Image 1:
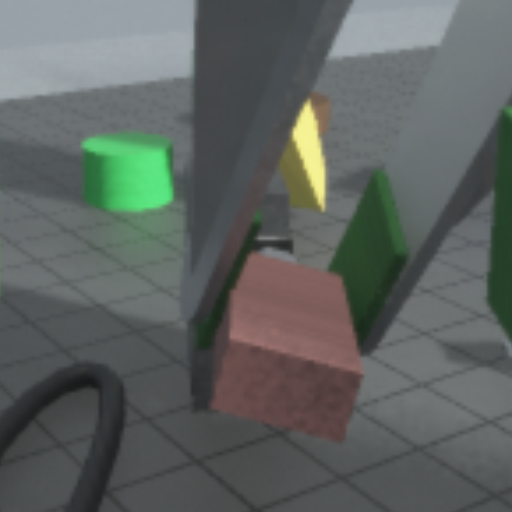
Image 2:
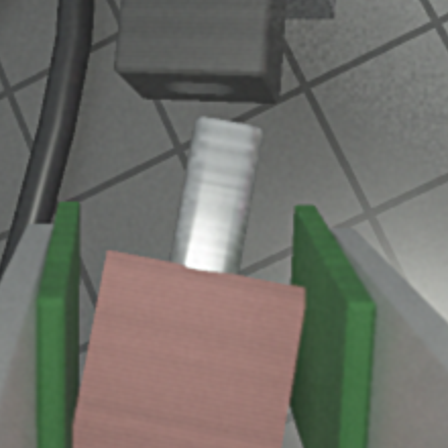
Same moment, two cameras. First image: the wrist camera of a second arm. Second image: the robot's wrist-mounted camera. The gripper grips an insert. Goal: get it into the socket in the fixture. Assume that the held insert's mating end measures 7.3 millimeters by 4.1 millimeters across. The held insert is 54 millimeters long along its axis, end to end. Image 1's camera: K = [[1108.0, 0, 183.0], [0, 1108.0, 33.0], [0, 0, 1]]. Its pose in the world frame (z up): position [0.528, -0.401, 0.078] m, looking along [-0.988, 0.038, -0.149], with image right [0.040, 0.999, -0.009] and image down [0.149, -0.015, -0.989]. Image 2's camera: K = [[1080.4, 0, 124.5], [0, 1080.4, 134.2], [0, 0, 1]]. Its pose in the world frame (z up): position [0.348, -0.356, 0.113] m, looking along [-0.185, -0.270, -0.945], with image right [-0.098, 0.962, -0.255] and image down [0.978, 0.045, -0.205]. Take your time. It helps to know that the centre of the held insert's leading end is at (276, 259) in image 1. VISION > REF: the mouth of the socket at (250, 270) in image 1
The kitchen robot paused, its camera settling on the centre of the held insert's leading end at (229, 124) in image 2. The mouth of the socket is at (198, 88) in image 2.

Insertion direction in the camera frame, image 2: [0.10, -0.98, 0.19]

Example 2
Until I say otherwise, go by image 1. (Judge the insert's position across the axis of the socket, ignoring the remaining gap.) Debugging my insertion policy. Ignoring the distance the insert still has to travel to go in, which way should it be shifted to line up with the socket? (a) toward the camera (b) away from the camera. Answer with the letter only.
b

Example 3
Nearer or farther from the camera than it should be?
nearer
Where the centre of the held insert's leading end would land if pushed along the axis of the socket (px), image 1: (273, 250)
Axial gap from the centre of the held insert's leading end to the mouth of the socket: 5 mm
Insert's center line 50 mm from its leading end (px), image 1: (285, 378)

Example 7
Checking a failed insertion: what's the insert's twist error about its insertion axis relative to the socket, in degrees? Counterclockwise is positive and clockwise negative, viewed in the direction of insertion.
-15°
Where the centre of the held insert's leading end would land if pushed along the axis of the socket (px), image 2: (232, 80)
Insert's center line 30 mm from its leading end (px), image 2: (177, 414)
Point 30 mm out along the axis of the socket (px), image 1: (268, 333)

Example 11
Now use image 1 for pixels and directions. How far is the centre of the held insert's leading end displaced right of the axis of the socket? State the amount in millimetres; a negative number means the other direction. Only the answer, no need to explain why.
5

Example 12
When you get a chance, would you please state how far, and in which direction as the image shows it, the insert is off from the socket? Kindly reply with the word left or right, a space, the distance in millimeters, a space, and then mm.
right 5 mm
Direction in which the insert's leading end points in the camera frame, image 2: [0.19, -0.97, 0.16]
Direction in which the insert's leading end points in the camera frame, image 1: [0.06, -0.15, 0.99]
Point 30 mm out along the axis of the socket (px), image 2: (174, 366)
